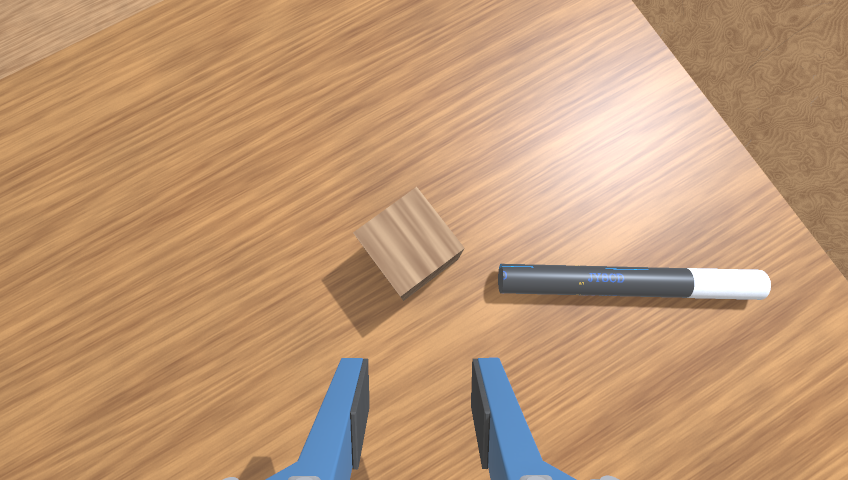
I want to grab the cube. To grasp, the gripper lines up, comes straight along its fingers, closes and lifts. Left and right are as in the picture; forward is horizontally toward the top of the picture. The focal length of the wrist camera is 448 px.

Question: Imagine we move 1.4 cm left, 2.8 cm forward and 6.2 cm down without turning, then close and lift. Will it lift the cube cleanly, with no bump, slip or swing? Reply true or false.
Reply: false

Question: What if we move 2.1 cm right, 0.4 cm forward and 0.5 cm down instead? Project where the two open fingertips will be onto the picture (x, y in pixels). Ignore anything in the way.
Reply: (431, 368) and (529, 368)

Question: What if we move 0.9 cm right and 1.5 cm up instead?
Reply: (394, 388) and (507, 388)

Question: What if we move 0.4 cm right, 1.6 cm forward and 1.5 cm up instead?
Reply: (378, 332) and (489, 332)

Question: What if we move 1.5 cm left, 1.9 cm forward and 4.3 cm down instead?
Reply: (346, 324) and (425, 323)

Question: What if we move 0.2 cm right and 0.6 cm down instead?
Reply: (376, 380) and (475, 380)

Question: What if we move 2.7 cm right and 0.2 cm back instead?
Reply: (449, 387) and (552, 387)

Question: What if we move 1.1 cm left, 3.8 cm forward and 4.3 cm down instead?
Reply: (357, 282) and (434, 282)

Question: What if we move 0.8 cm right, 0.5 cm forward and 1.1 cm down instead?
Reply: (394, 364) and (489, 364)
